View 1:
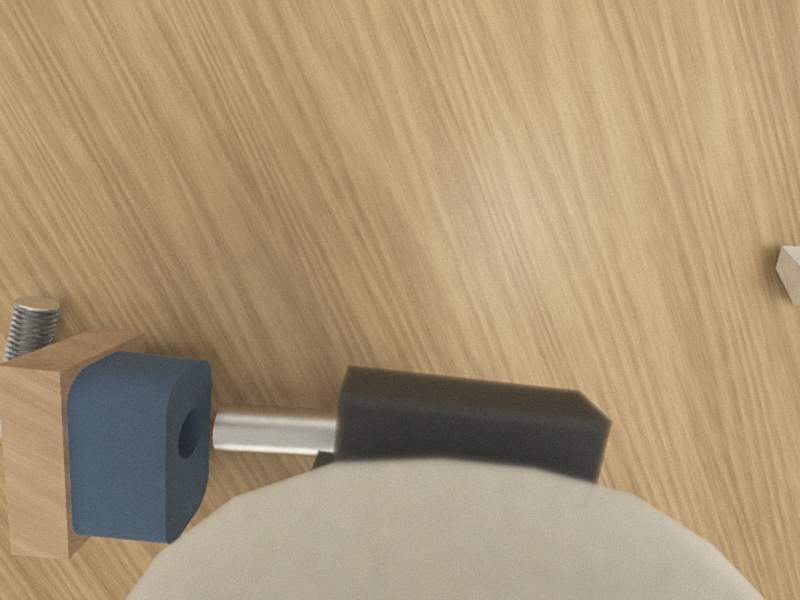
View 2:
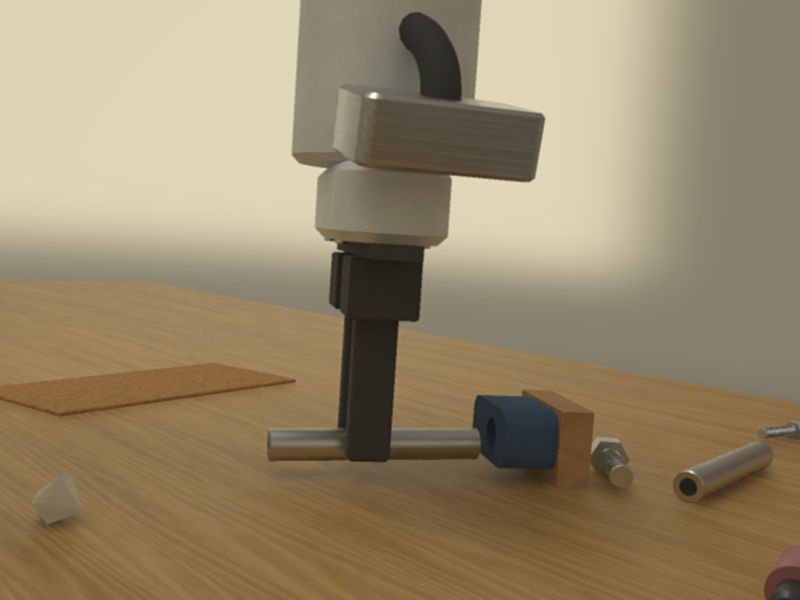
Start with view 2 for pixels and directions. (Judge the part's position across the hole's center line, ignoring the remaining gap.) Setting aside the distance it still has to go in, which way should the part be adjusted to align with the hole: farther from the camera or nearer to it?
Nearer
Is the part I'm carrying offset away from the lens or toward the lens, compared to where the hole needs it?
It's offset away from the lens.
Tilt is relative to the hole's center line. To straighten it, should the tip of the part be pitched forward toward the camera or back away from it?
The tip should be pitched forward toward the camera.
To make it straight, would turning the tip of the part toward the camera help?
Yes
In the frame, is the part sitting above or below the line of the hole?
Below
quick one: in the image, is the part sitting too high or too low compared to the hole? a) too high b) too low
b
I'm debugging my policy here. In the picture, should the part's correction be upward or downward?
Upward
